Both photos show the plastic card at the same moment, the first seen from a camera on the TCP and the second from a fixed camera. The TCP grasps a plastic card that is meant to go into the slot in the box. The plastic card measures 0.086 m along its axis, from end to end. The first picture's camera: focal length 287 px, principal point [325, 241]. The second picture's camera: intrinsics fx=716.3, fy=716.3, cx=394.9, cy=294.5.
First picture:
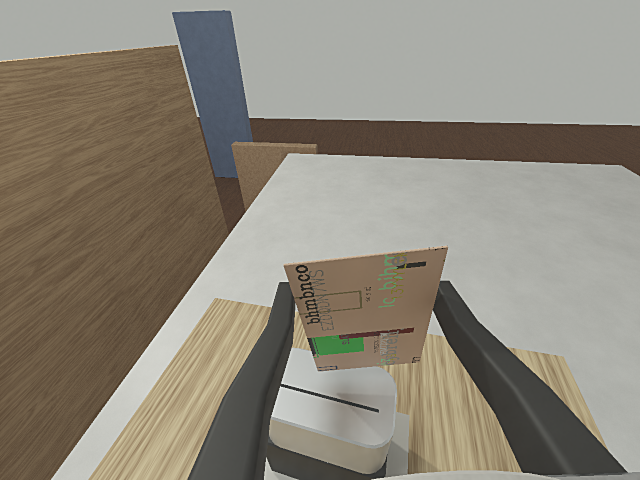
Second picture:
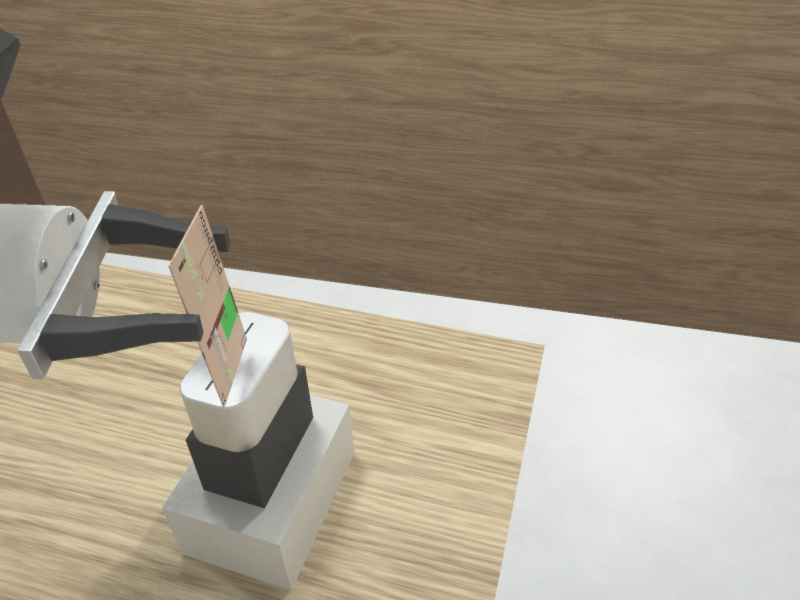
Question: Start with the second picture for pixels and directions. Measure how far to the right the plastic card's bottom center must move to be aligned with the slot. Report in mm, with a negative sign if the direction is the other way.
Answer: -1
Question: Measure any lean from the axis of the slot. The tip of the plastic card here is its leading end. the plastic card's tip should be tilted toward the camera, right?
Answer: no
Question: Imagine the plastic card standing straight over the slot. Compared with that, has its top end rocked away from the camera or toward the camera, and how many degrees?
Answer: Away from the camera, 8 degrees.
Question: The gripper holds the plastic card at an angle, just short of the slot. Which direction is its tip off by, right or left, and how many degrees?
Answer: Right, 4 degrees
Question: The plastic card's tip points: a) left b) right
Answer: b
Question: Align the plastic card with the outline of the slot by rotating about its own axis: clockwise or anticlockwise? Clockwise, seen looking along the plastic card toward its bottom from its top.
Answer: clockwise
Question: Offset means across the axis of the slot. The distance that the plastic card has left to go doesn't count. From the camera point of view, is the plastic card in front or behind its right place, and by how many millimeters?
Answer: In front, 25 mm
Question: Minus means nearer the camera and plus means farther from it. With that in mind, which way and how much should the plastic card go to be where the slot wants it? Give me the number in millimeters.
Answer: +25 mm
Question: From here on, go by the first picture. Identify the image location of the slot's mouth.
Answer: [326, 397]
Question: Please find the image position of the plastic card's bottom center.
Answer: [368, 366]
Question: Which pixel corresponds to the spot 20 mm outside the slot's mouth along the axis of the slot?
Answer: [325, 377]
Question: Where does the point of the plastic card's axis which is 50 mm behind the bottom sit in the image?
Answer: [366, 315]
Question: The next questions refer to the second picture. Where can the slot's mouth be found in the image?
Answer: [230, 355]
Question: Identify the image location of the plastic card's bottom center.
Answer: [235, 371]
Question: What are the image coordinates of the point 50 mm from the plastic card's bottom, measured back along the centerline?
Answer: [208, 295]
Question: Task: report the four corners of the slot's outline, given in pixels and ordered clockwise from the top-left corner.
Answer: [251, 323], [253, 323], [207, 389], [205, 389]
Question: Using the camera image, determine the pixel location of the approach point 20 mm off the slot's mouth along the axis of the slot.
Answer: [223, 329]
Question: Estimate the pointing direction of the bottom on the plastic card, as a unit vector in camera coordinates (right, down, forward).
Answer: [0.14, 0.80, 0.58]
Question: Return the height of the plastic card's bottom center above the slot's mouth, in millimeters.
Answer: 11 mm
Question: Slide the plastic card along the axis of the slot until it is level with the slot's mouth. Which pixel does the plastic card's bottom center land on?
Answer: [239, 385]
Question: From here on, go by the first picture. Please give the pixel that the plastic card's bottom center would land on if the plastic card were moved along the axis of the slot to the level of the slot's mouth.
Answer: [366, 377]
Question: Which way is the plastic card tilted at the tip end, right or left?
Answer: Right
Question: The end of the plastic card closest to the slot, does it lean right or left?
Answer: It leans right.
